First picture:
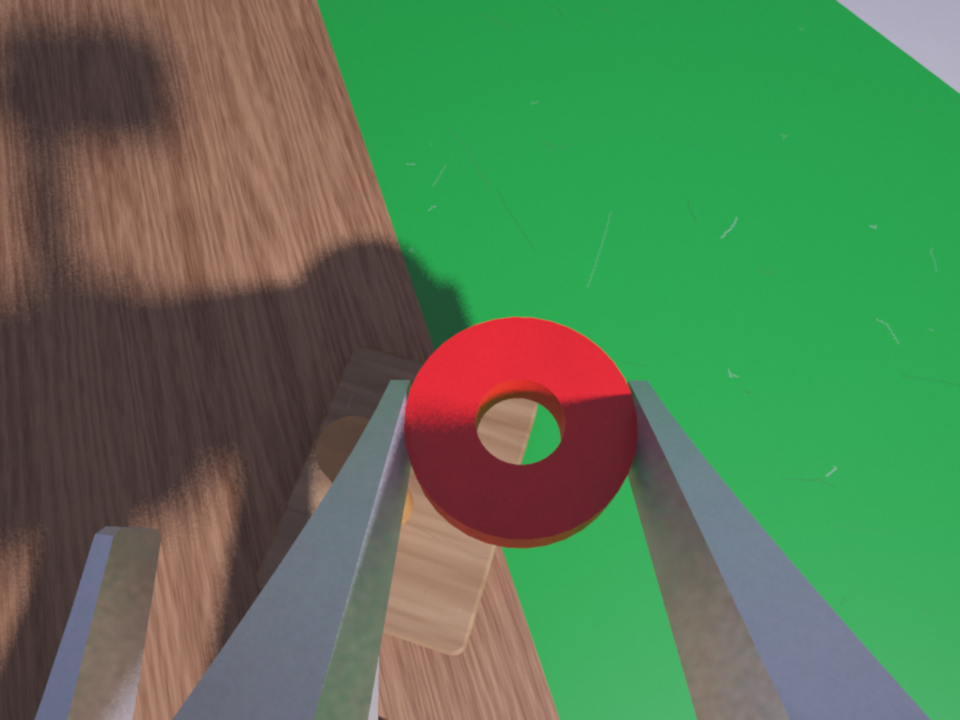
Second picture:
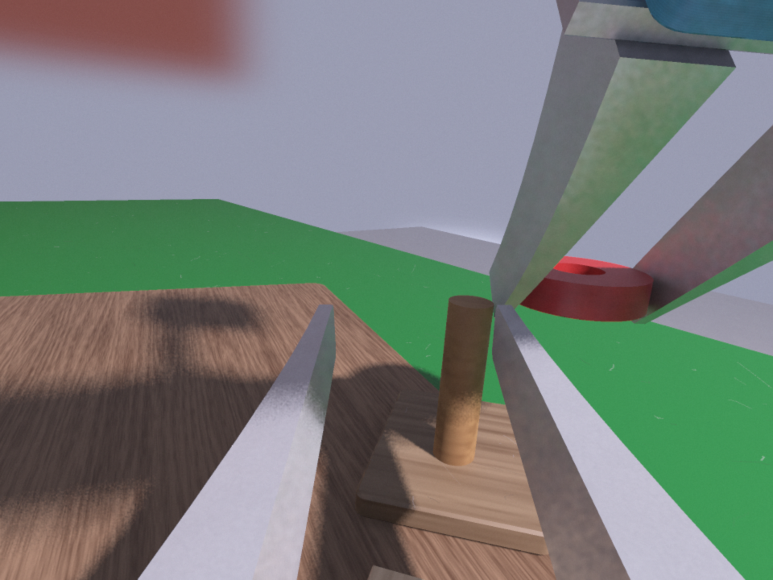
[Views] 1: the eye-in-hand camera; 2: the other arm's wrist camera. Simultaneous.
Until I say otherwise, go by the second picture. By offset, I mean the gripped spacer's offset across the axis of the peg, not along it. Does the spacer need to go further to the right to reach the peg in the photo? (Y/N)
N
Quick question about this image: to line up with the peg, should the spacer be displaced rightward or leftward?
It should be displaced leftward.
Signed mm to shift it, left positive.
32.7 mm
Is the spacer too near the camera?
No
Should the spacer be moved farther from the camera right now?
No
